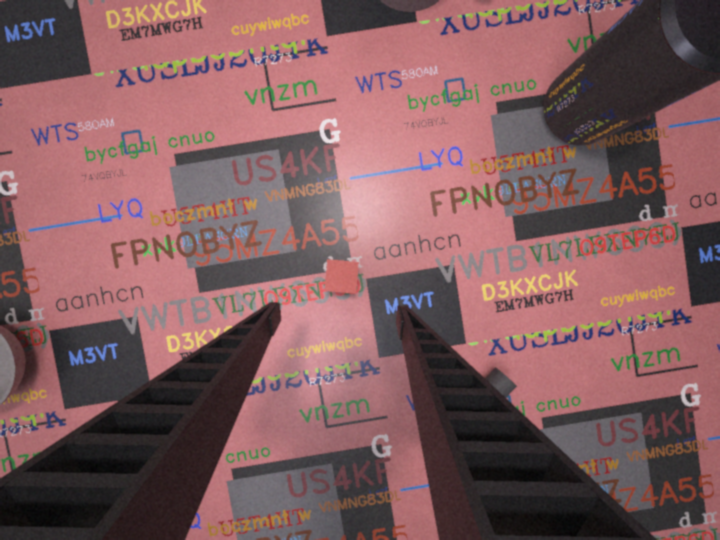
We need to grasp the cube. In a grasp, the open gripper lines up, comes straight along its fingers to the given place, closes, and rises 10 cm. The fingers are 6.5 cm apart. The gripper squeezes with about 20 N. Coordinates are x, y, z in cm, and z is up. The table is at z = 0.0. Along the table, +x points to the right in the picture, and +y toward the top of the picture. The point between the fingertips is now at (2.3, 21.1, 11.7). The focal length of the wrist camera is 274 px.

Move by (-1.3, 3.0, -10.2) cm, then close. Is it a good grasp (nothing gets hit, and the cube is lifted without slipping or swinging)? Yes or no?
Yes

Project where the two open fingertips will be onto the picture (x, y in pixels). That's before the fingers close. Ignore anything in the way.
(297, 259) and (367, 261)

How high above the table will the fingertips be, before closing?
1.5 cm

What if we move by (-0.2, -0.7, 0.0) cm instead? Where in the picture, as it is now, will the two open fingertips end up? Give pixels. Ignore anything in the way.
(278, 323) and (393, 326)

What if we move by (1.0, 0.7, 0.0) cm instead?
(299, 299) and (414, 302)
